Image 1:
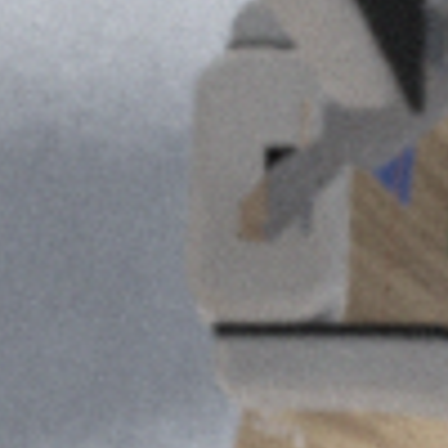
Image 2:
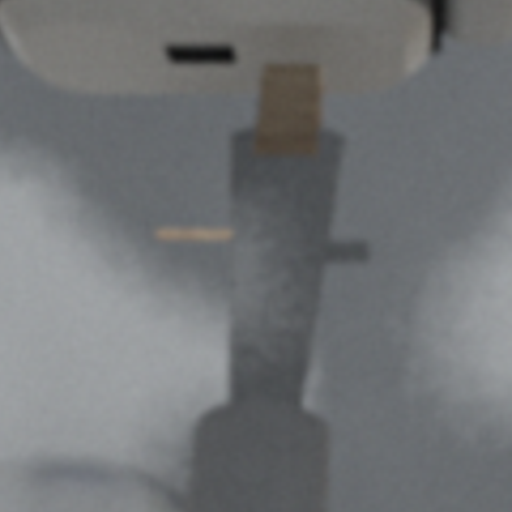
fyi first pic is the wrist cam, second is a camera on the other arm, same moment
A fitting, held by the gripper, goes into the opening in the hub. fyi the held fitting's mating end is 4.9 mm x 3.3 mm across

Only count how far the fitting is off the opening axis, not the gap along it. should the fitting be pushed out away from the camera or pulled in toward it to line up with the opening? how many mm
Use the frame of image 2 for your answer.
pulled in toward the camera, 2 mm

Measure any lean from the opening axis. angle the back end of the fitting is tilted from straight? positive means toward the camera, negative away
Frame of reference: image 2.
+22°

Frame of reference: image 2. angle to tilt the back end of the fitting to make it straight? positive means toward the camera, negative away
-22°

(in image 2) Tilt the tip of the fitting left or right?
Left
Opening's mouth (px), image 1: (281, 166)
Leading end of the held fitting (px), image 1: (252, 221)
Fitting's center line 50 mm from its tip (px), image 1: (433, 65)
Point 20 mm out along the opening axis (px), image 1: (271, 104)
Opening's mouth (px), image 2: (200, 54)
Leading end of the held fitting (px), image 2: (293, 76)
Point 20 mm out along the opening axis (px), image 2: (190, 297)
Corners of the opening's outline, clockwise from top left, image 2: (162, 44), (232, 44), (237, 63), (169, 63)
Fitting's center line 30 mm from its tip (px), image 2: (266, 391)
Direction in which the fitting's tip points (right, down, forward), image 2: [0.02, -0.78, 0.63]
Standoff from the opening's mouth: 1 mm
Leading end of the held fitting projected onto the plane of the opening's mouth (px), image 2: (293, 68)
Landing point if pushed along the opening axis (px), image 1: (253, 223)
